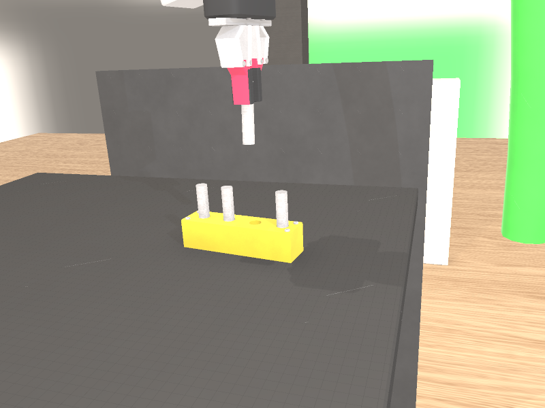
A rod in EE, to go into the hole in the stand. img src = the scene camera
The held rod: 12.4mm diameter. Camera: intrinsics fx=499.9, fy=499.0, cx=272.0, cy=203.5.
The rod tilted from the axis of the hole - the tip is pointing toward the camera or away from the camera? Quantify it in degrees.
toward, 4°
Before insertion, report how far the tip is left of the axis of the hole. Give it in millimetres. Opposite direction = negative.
1.7
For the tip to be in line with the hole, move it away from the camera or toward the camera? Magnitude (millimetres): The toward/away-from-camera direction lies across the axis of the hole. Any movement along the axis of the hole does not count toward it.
Can't tell exactly from this view: somewhere between 8.0 mm toward and 6.0 mm away. A closer look or another angle would help.
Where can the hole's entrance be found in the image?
x=255, y=222
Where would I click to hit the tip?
x=248, y=144
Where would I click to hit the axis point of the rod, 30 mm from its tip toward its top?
x=247, y=114
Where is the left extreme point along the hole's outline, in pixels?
x=249, y=222
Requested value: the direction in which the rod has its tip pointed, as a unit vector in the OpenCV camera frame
[0.02, 0.97, 0.24]
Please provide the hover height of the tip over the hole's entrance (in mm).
86.8 mm
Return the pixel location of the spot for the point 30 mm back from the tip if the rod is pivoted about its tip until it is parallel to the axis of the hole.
x=247, y=114
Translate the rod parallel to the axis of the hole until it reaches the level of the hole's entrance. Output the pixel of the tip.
x=253, y=223
